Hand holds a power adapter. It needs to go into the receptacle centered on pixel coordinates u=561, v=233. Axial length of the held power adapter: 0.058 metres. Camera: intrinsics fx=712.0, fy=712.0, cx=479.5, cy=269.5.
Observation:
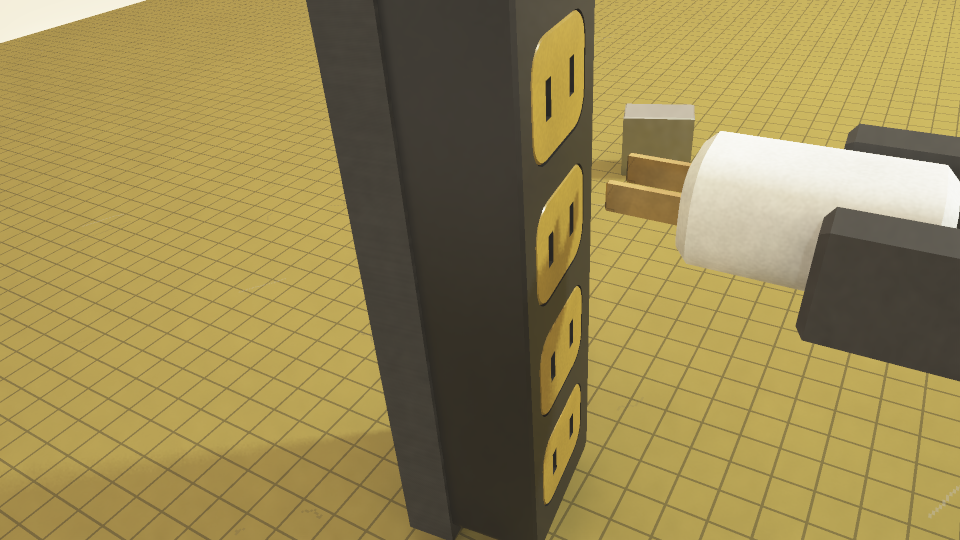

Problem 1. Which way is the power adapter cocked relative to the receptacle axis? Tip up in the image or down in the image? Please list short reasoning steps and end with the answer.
Tip at [617, 180]
30 mm back along its center line: [769, 209]
If it were straight, that would be at [771, 201]
The difference has a component of 8.8 px down in the image
At about 5.34 px/mm, that's 8.8 / 5.34 = 1.6 mm
Its tail end leans asin(1.6 / 30) = 3° that way, so its tip points up in the image
Answer: Up

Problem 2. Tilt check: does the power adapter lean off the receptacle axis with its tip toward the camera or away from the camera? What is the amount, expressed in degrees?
Away, 3°

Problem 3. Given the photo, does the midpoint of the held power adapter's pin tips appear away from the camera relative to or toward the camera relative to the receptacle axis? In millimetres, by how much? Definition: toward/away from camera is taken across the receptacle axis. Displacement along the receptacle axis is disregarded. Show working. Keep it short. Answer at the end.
Tip at [617, 180], receptacle at [561, 233]
Gap along the axis ≈ 8.6 mm
Pushed straight in, it lands at [577, 175]
Its miss has a component of 6.0 px away from the camera
Scale that way ≈ 1.36 px/mm
Offset = 6.0 / 1.36 = 4.4 mm
Answer: Away, 4.4 mm

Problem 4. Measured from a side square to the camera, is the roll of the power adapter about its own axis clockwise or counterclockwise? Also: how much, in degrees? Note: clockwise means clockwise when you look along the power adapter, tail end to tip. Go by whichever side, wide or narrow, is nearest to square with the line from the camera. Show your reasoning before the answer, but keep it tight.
Across its tip, its midline runs from [616, 194] to [617, 167]
Square to the camera, that would run from [613, 195] to [620, 165]
So it's rolled about 30° counterclockwise
Answer: Counterclockwise, 30°

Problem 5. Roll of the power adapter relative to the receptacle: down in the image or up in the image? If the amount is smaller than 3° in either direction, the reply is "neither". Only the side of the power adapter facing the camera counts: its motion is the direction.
neither
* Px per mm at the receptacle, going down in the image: 4.8
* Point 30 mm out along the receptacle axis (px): [710, 259]
